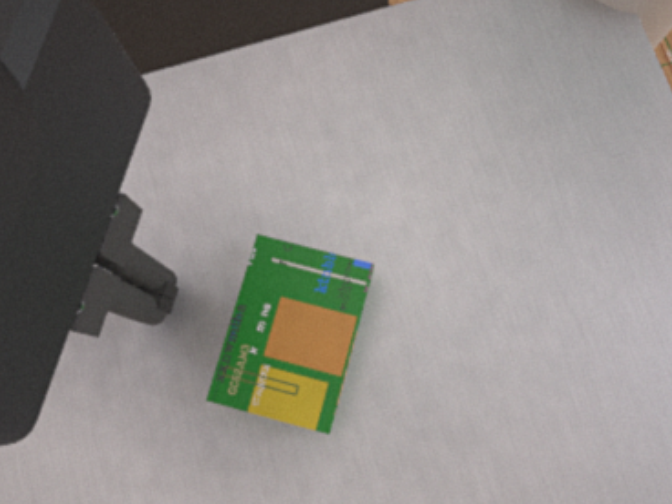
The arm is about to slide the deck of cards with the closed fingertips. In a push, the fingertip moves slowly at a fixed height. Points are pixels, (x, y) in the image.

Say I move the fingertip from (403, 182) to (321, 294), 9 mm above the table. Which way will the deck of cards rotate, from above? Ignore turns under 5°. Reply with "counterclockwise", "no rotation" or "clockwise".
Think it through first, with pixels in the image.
In the image, it goes mostly down.
The center of mass is at (293, 333).
The push's line passes through the center of mass.
Pushing down, through the center of mass, slides it with almost no turn.
Answer: no rotation
